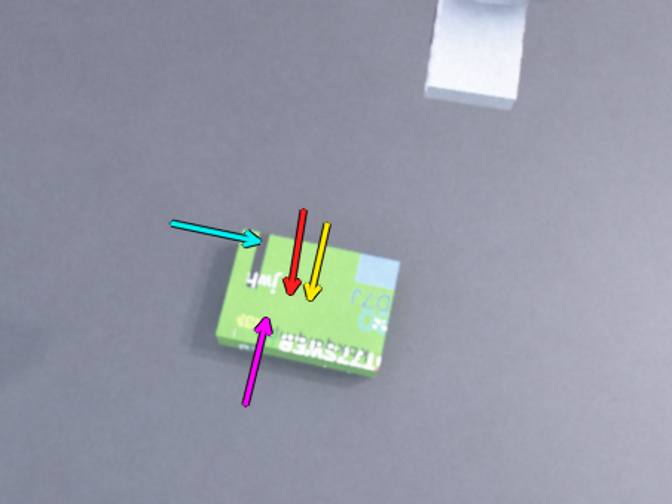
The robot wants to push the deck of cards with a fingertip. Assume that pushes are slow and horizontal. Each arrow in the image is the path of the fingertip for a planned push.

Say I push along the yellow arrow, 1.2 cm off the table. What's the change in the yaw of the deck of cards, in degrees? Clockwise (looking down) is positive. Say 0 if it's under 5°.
0
